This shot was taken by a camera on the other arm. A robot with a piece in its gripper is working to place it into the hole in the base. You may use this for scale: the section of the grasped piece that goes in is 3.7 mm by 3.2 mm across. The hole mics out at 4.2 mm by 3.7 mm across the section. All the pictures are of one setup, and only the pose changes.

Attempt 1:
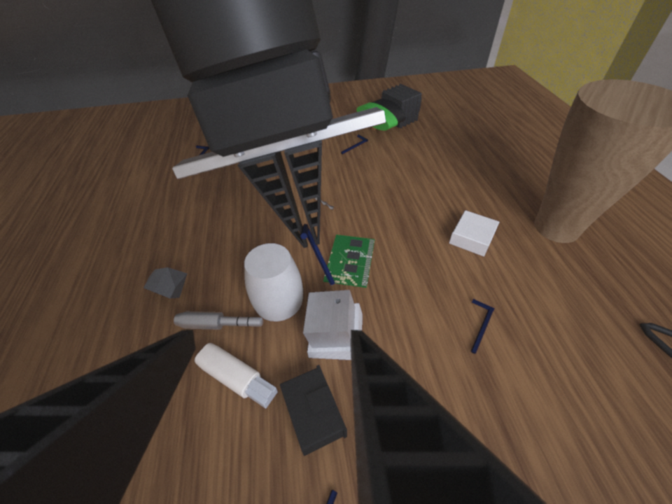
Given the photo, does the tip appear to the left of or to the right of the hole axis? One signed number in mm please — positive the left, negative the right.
-1
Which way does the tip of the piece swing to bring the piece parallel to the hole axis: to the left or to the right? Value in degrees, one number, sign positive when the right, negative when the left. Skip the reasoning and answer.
-5
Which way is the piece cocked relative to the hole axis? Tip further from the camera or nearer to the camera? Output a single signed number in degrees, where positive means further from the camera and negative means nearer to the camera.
-24

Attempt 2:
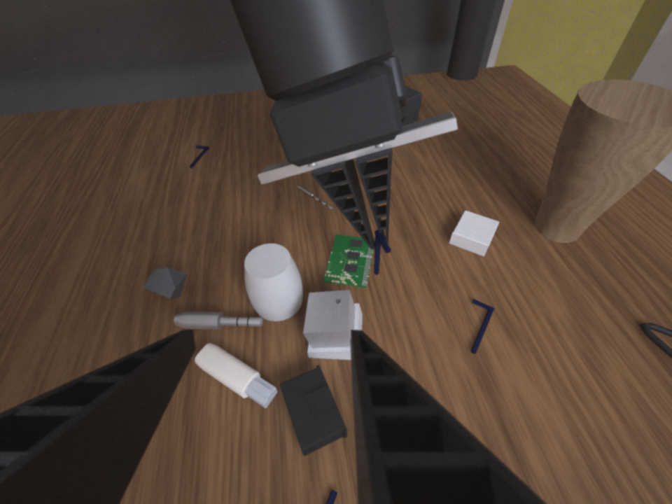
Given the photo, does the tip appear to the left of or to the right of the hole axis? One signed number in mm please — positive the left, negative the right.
-29
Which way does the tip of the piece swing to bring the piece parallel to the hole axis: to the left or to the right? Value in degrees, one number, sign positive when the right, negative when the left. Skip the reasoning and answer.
8
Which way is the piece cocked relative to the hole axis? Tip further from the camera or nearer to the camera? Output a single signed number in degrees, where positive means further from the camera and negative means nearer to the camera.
5

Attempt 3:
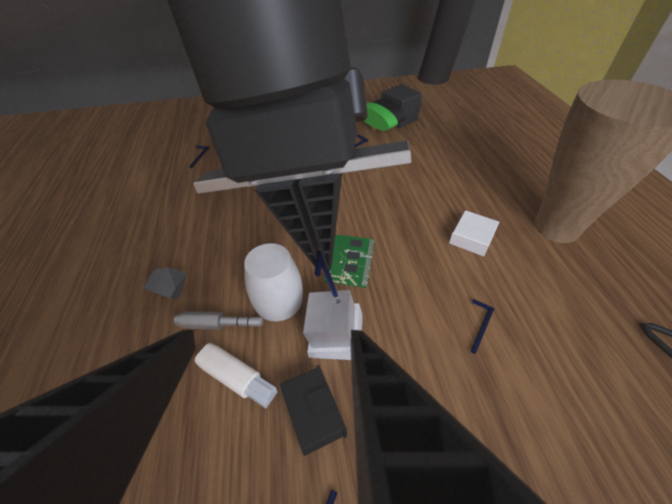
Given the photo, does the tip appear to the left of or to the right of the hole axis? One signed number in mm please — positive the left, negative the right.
0
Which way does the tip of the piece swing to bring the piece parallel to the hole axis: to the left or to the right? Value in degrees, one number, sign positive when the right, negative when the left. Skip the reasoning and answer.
0
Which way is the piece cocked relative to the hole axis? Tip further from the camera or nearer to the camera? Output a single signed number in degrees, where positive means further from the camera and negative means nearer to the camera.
0

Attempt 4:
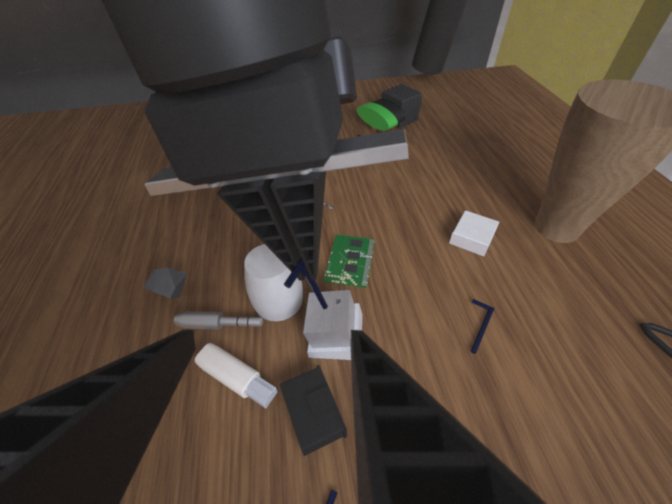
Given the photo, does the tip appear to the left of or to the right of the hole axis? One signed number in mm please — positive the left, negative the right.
8
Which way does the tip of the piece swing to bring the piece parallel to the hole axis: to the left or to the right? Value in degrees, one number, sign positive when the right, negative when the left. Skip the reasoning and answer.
-2
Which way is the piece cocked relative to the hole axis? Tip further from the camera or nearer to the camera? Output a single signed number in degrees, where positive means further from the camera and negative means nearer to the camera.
0

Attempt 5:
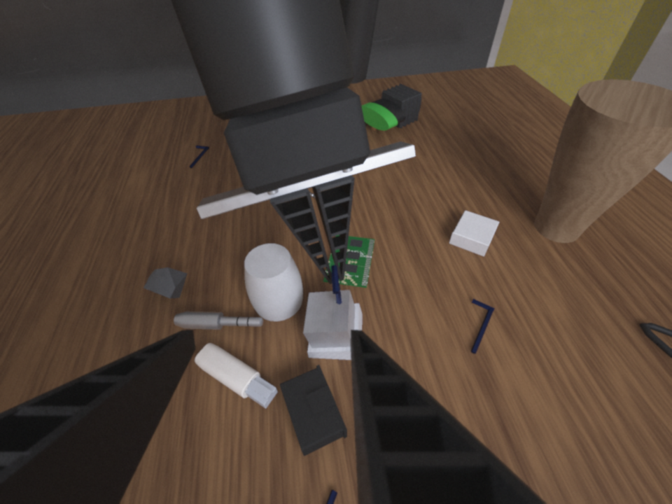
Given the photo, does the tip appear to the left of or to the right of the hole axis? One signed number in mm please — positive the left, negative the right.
-1
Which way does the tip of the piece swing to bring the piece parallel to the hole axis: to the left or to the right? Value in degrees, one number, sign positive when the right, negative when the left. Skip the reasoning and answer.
5
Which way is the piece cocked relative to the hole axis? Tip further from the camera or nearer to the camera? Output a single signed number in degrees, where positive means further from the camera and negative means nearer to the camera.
10

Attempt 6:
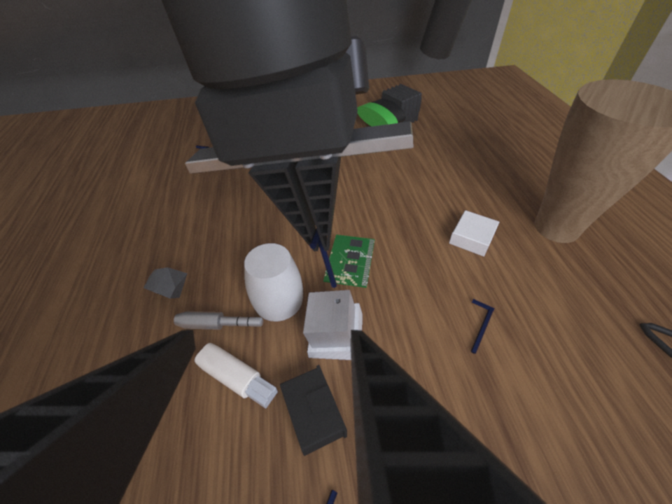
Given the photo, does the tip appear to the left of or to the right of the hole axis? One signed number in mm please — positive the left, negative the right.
-1
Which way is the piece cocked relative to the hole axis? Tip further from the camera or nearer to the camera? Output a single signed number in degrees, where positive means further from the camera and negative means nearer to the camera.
-13

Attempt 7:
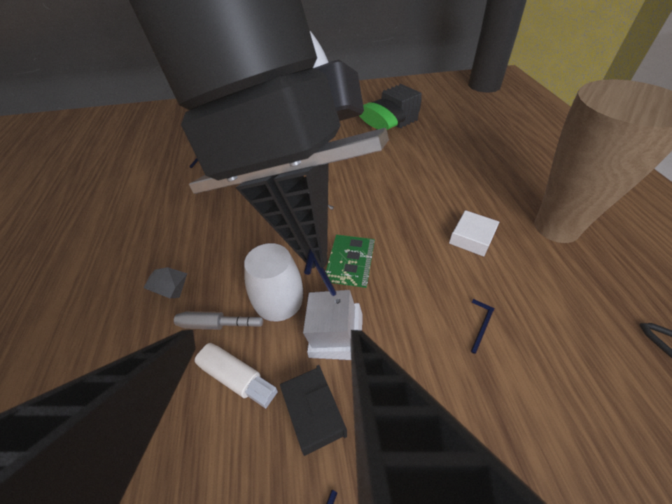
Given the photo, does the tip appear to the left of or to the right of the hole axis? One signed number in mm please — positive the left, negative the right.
1
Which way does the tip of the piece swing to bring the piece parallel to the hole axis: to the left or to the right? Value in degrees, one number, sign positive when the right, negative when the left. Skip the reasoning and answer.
-5
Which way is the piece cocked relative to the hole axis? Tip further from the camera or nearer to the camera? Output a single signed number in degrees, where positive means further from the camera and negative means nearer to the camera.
-2

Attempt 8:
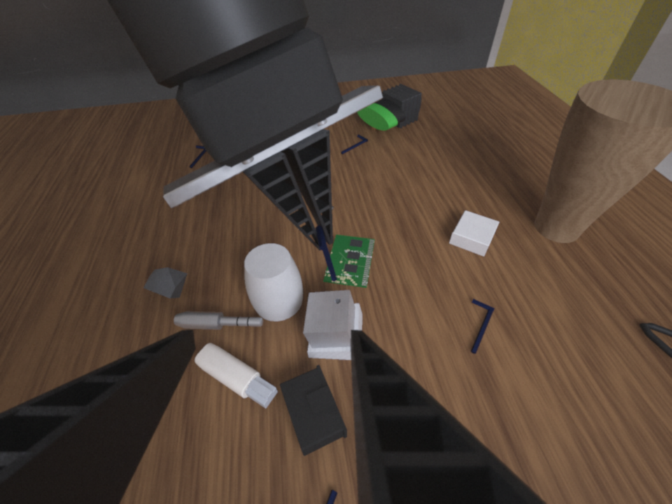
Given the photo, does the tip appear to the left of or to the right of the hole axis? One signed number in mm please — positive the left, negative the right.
-3
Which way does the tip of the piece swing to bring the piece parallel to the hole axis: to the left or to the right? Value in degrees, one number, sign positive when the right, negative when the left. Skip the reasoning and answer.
2
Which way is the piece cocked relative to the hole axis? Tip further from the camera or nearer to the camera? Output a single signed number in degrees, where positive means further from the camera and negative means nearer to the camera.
-2
